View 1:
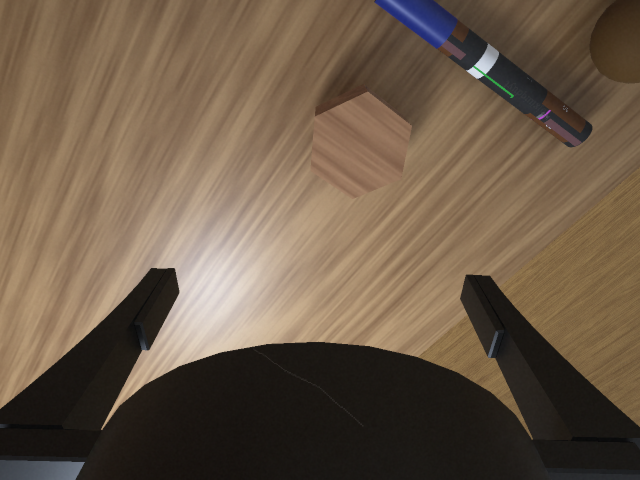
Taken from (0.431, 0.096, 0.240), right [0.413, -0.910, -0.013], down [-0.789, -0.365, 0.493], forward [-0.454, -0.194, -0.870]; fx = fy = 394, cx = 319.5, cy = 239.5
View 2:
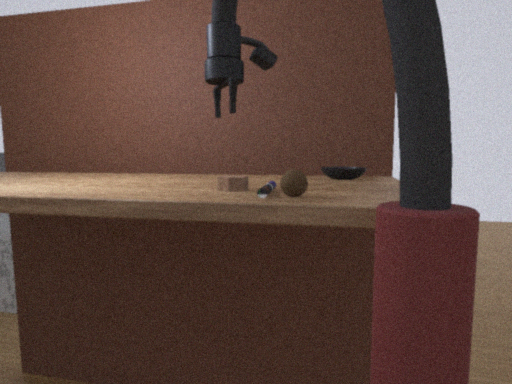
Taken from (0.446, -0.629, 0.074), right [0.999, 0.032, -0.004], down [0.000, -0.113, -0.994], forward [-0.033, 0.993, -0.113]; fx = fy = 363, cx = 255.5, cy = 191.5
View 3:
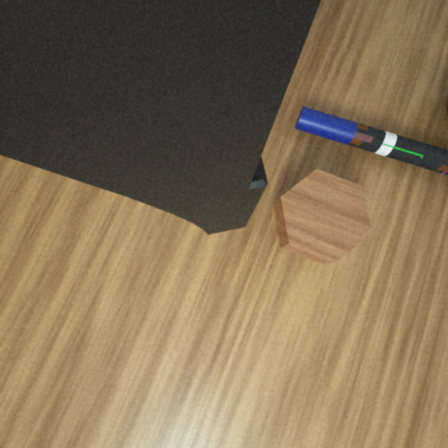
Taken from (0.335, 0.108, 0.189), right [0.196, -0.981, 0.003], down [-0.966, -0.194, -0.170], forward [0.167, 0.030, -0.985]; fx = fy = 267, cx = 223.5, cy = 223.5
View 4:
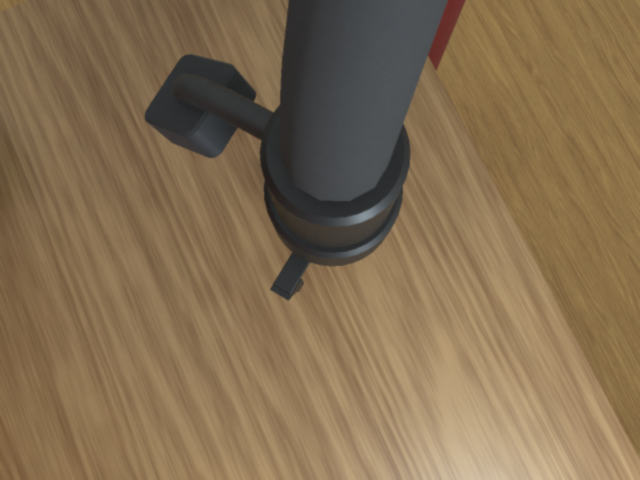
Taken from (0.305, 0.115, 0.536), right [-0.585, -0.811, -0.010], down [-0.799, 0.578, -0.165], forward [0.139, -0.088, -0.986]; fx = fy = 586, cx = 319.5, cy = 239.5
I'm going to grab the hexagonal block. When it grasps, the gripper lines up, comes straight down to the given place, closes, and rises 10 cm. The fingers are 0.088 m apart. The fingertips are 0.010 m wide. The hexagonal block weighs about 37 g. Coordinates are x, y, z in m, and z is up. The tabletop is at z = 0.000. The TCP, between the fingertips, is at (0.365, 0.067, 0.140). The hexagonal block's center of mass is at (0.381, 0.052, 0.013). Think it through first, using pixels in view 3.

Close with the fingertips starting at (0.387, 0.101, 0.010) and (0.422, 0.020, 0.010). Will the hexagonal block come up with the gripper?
Open fingertips: (247, 197) and (369, 172)
Their height above the table: 0.010 m
Way in: clear.
The fingers overlap it by 0.016 m from their tips.
They meet a corner or a slope.
That's too steep for friction to hold.
Answer: No.
